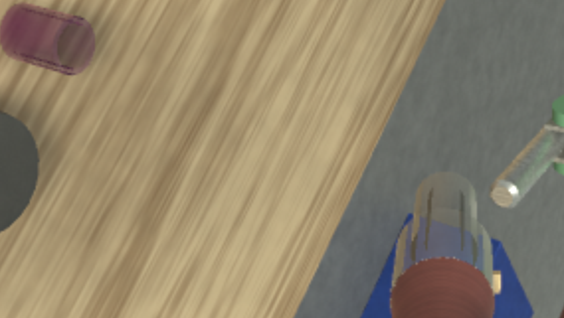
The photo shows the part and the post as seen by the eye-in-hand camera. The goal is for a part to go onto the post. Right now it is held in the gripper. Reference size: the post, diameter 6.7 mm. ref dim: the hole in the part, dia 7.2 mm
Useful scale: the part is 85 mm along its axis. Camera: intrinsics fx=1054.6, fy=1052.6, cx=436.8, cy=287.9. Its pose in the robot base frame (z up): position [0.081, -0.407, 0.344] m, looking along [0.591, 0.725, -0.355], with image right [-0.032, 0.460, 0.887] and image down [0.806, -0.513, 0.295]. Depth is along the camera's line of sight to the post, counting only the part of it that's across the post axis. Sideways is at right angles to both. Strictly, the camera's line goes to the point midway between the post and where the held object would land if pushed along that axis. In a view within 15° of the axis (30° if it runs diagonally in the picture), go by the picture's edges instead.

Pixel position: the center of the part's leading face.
(445, 199)

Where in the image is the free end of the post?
(502, 196)

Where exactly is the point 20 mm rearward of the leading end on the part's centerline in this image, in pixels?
(444, 242)

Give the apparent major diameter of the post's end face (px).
23

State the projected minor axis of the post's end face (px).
18

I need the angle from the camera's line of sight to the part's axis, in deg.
23

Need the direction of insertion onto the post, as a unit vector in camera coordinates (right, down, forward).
[0.44, -0.52, 0.73]

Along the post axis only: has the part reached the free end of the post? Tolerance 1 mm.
no

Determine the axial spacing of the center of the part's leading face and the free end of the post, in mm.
9.0

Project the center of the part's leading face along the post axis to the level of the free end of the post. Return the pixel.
(465, 179)

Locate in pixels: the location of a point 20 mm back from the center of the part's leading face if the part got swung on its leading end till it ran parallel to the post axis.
(398, 248)

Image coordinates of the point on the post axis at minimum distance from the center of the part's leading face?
(484, 217)

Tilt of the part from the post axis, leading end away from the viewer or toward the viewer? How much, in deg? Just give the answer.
21° away

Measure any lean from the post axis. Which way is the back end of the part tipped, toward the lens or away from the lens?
Toward the lens

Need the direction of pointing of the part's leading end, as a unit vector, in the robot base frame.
[0.14, 0.89, -0.43]

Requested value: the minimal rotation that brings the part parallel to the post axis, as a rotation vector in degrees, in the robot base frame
[25, 0, 8]

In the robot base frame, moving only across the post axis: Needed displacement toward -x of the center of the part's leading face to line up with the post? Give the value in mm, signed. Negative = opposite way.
-1.6

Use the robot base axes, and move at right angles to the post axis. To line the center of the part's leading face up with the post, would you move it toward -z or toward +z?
+z

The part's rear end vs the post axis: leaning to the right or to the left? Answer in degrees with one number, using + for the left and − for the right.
-16
